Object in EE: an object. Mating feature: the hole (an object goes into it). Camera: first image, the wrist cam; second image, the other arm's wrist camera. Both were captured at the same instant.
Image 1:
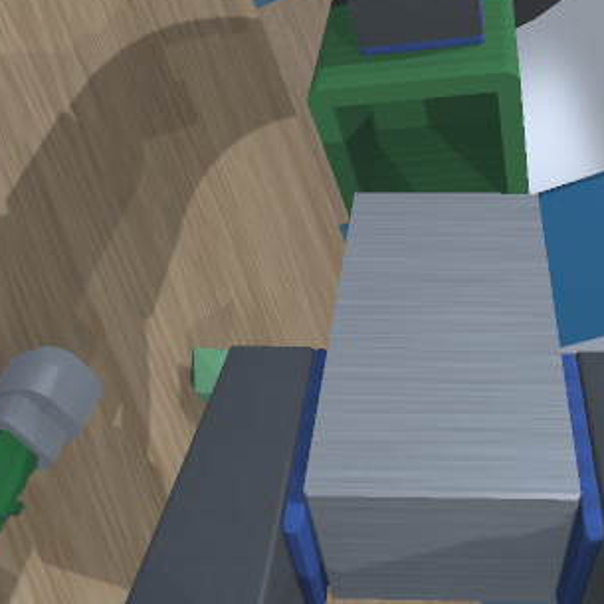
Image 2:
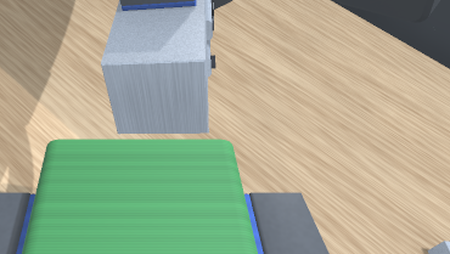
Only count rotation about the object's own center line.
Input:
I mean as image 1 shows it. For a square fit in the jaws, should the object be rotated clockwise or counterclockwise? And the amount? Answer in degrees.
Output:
1 degree clockwise
